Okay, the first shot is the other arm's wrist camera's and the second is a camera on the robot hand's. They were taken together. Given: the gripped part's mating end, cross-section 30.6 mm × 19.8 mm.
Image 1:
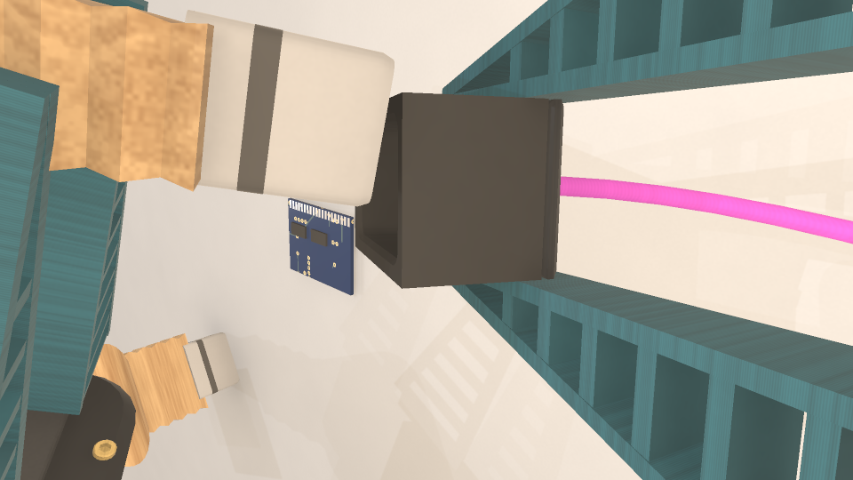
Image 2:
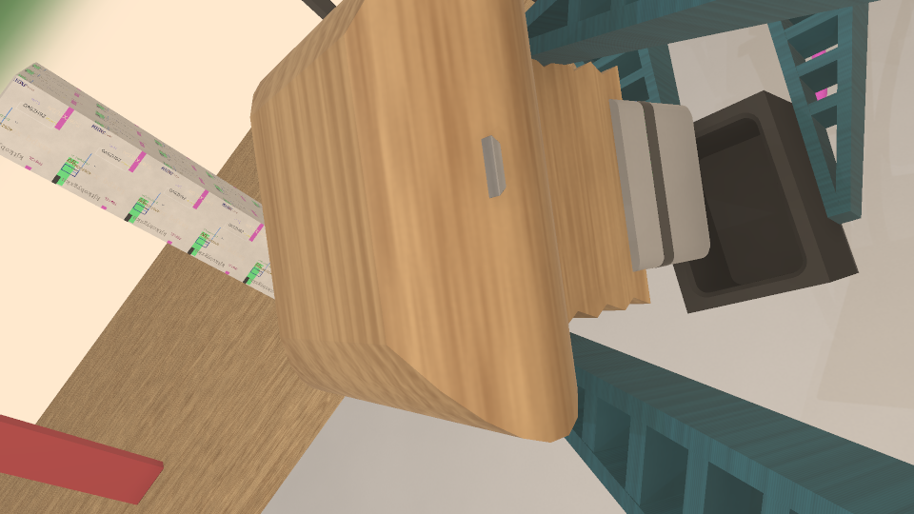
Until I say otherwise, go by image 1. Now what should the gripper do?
Swing the gripped part's rear end 8.6° toward the bottom of the picture, pivoting on its tip. Turn it 10.4° anticlockwise, as seen from its rear end. Move the gripped part 10.2 mm toward the bottom of the picture and 7.8 mm further from the camera. Then slide it straight in.
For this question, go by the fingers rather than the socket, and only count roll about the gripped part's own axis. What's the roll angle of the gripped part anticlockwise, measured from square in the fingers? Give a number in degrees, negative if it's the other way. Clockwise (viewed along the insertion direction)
+13.0
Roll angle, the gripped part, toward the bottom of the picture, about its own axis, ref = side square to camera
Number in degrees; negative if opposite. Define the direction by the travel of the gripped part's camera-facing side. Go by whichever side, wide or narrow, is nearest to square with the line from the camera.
+5.3
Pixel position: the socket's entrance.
[373, 185]
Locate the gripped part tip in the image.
[365, 121]
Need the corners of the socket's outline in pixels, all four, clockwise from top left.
[357, 128], [396, 118], [396, 262], [357, 233]
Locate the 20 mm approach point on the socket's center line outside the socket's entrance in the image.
[250, 186]
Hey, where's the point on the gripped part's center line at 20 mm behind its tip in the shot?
[227, 96]
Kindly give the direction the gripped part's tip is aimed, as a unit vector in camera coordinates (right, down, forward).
[0.95, 0.11, 0.29]
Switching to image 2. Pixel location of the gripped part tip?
[659, 188]
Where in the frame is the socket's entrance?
[723, 207]
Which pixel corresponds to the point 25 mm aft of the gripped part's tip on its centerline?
[580, 193]
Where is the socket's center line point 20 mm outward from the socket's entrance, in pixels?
[680, 207]
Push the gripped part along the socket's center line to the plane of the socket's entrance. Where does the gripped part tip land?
[665, 189]
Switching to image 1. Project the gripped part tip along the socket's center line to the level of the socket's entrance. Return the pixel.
[384, 122]
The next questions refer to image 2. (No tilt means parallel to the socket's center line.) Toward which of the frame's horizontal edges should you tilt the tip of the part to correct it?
Toward the bottom edge
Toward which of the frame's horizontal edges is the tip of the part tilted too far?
Toward the top edge
